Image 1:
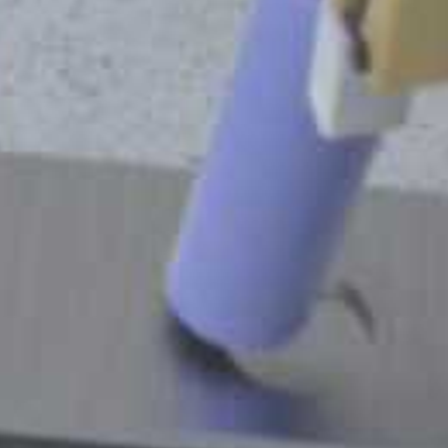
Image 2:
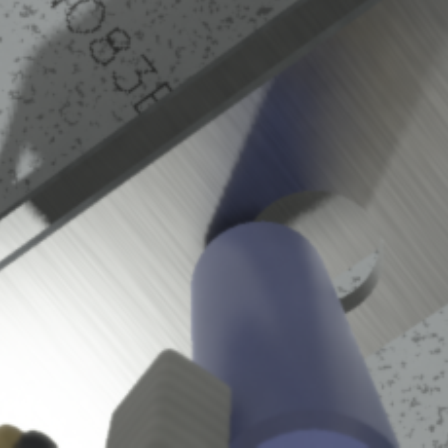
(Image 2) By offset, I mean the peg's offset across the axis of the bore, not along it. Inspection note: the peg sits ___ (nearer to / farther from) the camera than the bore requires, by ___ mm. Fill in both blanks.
Farther from, 4 mm

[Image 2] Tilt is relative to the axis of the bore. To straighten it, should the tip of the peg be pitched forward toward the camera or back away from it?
The tip should be pitched forward toward the camera.

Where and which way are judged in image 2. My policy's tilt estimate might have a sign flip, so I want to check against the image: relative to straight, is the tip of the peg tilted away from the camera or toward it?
The tip is tilted away from the camera.

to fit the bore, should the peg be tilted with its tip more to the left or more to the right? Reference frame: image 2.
right

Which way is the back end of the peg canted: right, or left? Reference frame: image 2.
It's canted right.

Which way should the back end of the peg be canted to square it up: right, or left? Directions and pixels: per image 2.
It should be canted left.

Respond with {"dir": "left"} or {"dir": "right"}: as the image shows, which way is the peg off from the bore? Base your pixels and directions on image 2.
{"dir": "left"}
